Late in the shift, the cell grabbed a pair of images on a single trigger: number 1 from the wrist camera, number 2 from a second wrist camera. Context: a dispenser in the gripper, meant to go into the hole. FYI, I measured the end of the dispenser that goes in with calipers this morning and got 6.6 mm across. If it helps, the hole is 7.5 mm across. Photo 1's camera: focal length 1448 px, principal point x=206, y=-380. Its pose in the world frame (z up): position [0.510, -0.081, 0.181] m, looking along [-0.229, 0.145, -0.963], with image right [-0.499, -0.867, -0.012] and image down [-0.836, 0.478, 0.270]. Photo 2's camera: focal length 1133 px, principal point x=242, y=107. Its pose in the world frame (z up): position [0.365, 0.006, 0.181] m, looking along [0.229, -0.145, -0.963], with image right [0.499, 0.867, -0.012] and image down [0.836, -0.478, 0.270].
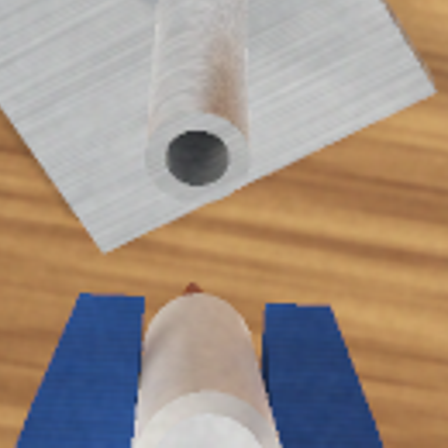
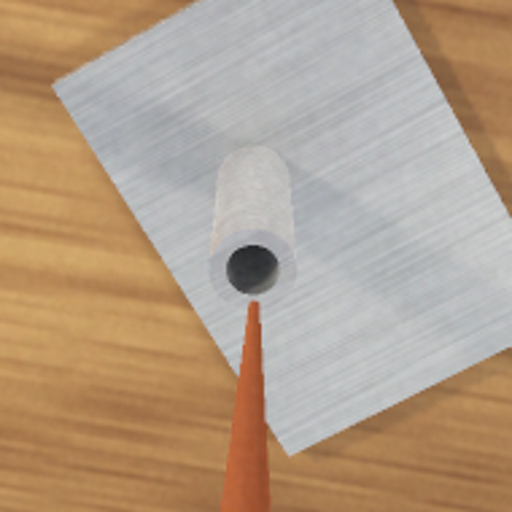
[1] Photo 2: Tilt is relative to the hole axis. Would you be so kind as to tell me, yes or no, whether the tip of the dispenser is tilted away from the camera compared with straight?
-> No

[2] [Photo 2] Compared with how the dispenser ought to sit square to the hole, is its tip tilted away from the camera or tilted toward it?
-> Toward it

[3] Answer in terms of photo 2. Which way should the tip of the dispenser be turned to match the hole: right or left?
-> Left

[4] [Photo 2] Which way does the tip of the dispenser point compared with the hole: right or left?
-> Right

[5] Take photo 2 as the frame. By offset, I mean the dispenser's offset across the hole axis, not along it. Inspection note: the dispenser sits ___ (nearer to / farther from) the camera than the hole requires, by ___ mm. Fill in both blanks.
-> Nearer to, 3 mm

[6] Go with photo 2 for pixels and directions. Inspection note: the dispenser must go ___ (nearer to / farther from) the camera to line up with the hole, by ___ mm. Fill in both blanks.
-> Farther from, 3 mm
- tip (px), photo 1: x=192, y=289
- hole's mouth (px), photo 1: x=197, y=158
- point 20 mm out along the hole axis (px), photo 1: x=193, y=280
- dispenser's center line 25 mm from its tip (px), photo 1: x=196, y=333
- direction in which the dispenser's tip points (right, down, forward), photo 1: [-0.02, 0.29, 0.96]
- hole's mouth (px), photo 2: x=252, y=270
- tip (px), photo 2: x=254, y=303
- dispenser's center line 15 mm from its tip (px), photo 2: x=249, y=416
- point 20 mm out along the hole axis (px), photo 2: x=252, y=337
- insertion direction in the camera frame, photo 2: [0.01, -0.27, 0.96]
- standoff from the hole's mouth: 17 mm
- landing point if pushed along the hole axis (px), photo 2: x=254, y=248
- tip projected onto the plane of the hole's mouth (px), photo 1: x=195, y=182

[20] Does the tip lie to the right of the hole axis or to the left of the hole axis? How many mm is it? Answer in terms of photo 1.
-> 0 mm
